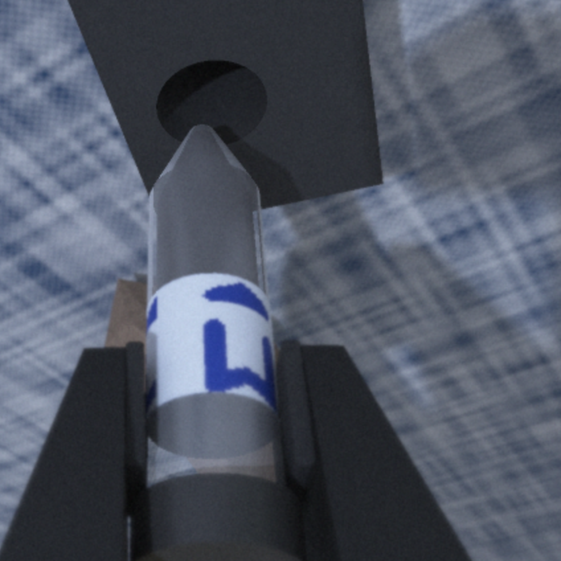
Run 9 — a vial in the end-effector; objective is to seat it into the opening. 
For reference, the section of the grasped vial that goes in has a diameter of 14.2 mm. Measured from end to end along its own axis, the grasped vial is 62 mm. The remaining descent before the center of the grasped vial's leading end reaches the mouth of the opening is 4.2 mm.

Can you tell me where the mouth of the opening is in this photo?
(211, 105)

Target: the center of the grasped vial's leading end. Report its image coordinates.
(201, 134)

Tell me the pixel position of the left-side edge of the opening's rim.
(156, 111)

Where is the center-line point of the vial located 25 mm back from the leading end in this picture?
(206, 275)

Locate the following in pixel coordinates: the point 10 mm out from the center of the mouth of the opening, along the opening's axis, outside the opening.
(215, 156)

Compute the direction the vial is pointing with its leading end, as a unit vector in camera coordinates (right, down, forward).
[0.04, -0.81, 0.59]

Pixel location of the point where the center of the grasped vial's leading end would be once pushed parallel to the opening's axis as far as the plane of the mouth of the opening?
(200, 114)

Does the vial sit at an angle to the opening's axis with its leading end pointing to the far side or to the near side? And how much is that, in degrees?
0 degrees

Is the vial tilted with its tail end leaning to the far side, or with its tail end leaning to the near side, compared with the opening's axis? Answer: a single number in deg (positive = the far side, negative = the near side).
0

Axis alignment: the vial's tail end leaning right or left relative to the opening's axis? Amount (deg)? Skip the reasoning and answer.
1 degree left

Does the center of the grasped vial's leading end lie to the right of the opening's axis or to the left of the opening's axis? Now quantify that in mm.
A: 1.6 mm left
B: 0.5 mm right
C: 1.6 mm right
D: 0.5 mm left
A

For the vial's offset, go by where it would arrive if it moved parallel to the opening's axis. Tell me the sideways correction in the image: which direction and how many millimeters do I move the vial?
Right, 1.6 mm

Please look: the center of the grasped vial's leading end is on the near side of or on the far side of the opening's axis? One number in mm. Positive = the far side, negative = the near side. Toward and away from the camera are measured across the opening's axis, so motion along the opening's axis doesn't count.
1.3

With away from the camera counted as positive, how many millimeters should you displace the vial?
-1.3 mm
